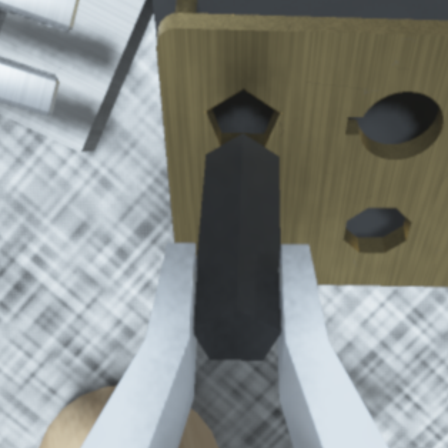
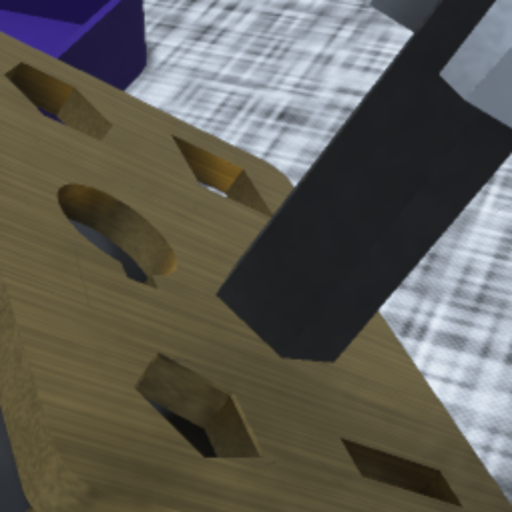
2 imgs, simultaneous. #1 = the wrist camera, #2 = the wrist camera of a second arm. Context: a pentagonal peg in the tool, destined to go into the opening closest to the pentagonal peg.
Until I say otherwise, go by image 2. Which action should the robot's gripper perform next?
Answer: It's lined up and straight, so push it straight in.
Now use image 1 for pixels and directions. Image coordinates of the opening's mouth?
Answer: (243, 123)
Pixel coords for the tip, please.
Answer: (242, 164)
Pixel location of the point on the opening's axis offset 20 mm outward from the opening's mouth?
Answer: (242, 178)
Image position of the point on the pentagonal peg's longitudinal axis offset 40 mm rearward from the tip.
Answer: (237, 301)
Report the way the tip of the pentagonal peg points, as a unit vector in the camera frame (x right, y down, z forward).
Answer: [0.01, -0.77, 0.63]
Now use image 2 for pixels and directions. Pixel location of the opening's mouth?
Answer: (199, 408)
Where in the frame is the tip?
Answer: (273, 317)
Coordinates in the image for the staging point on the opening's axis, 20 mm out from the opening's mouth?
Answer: (297, 284)
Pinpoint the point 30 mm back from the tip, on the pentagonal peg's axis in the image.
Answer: (439, 111)
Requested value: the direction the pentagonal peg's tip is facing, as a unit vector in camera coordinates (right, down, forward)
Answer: [-0.56, 0.74, 0.38]
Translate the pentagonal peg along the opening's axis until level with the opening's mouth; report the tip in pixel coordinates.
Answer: (200, 408)
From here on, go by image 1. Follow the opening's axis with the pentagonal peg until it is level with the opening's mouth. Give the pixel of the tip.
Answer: (243, 124)
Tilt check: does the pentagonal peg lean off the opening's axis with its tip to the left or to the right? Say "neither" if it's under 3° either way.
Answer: neither
